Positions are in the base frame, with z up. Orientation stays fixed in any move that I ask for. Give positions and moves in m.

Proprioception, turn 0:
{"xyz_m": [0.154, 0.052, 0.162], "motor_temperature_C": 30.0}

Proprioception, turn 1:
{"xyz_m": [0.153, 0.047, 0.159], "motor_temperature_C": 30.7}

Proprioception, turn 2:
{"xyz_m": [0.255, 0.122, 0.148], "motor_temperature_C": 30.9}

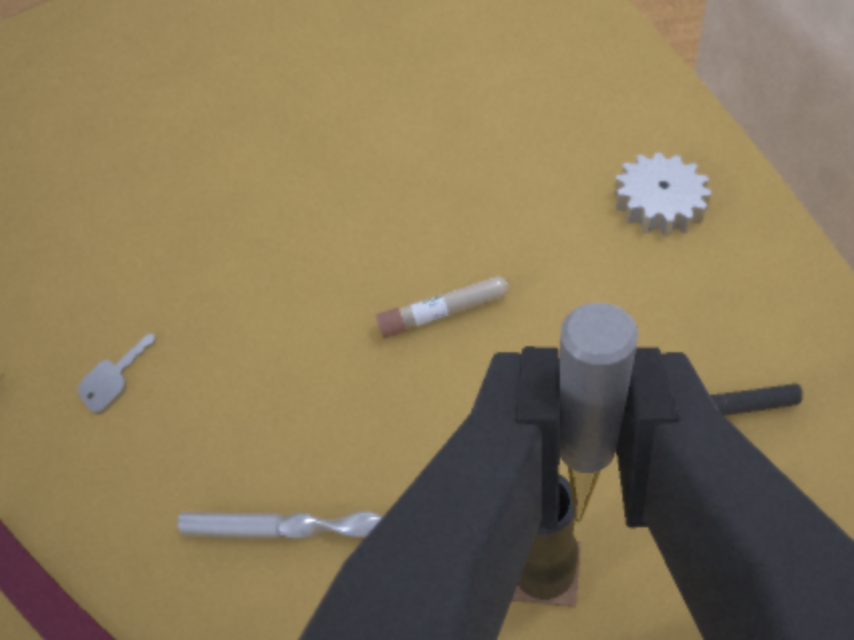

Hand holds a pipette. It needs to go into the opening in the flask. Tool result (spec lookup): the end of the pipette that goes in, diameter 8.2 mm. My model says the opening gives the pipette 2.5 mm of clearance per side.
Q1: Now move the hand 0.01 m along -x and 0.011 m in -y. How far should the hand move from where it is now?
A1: [-0.010, -0.011, 0.000]
